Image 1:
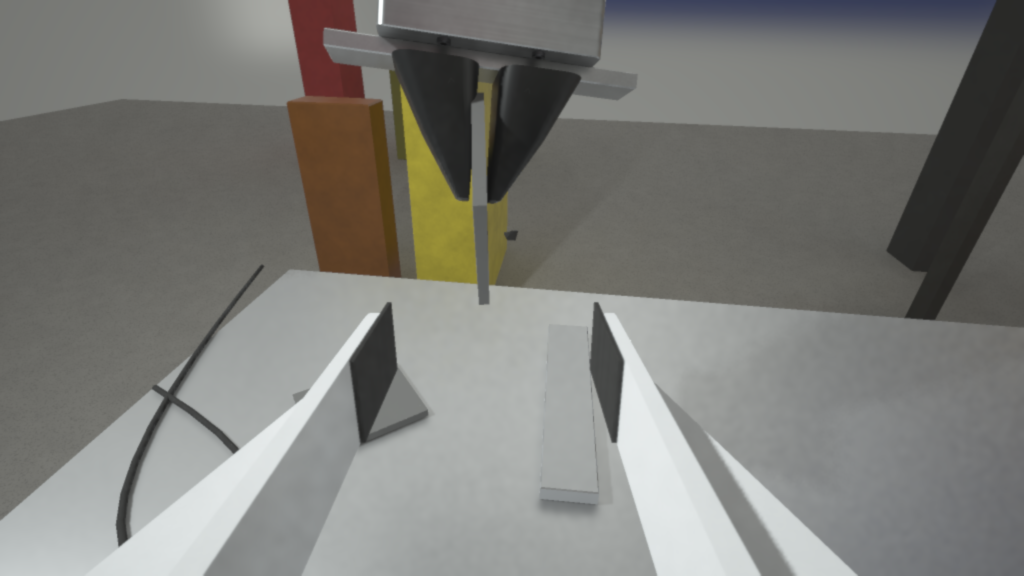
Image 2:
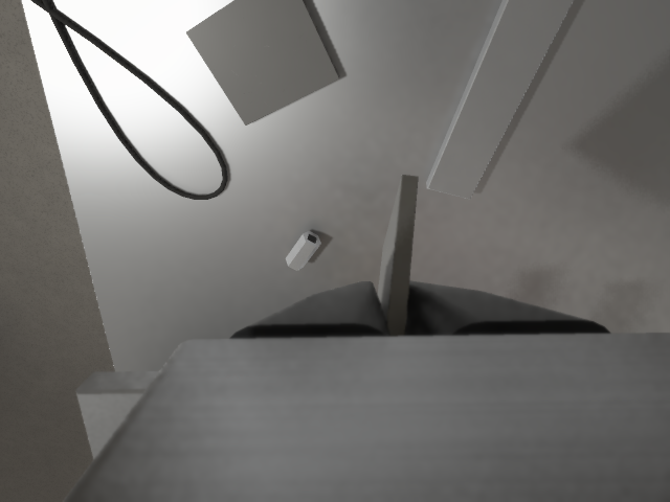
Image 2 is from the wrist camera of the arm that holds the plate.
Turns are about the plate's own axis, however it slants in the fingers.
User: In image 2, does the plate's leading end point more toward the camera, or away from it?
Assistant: Away

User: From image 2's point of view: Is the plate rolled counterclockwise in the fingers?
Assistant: No
